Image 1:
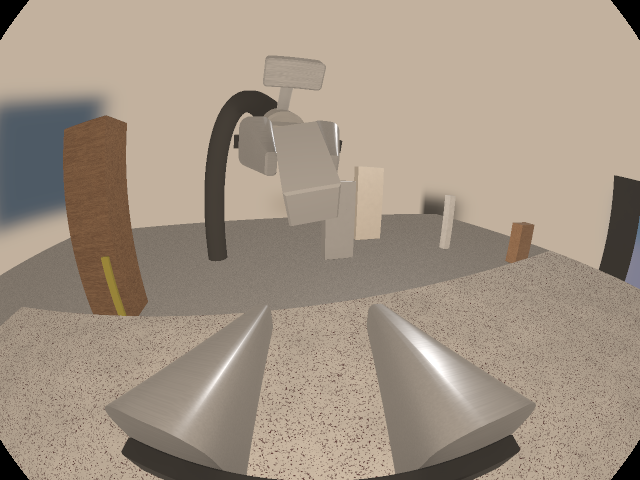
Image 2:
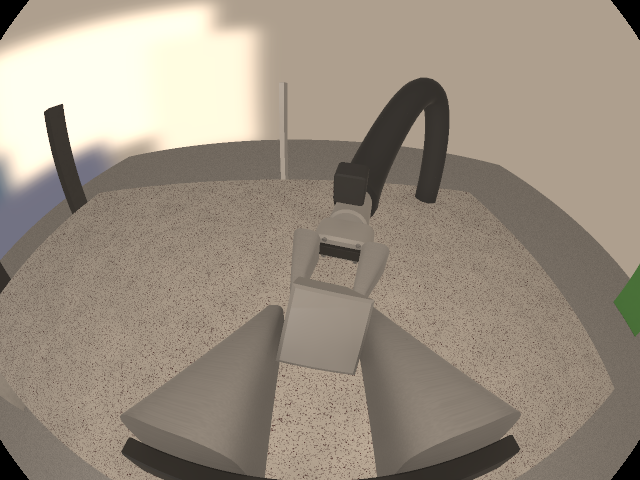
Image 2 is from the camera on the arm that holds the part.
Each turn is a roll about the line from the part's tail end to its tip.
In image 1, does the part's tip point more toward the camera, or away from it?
Toward
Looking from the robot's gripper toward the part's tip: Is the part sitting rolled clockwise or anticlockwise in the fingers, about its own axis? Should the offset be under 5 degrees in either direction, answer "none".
Clockwise
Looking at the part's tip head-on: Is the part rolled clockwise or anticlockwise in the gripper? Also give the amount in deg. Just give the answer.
13.2 degrees anticlockwise
